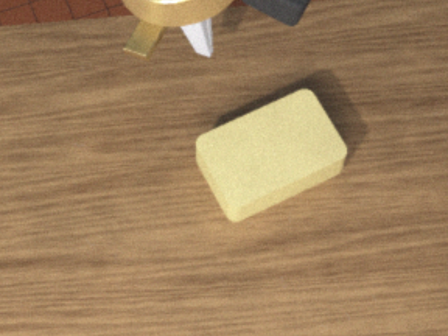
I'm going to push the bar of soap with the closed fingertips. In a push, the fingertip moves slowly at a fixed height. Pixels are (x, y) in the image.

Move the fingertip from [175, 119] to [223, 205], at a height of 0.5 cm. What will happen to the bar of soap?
It slides, and turns counterclockwise by about 35° (seen from above).

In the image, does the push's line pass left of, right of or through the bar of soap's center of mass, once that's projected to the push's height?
Left of it

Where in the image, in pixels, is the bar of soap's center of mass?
[270, 154]

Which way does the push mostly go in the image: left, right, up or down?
down
